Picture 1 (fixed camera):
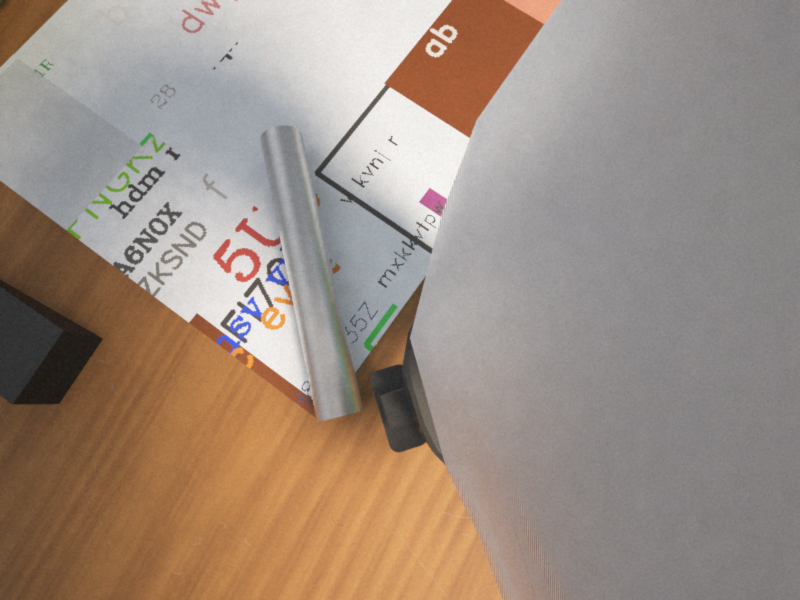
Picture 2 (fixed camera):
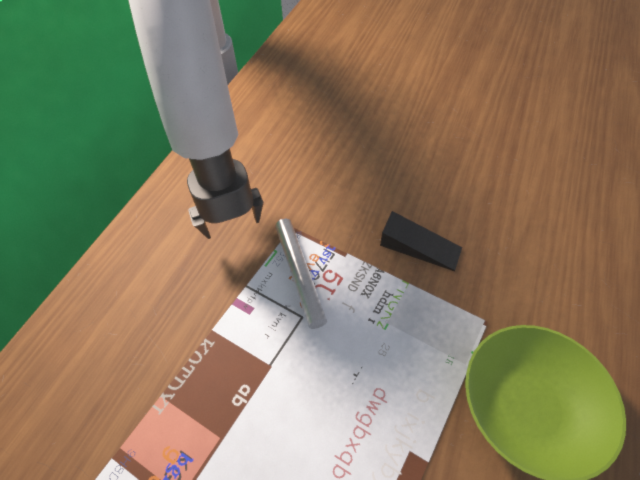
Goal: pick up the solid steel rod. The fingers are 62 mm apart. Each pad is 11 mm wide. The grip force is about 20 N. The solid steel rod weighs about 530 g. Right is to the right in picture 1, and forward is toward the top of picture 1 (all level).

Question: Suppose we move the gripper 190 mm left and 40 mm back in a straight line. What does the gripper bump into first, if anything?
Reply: Nothing
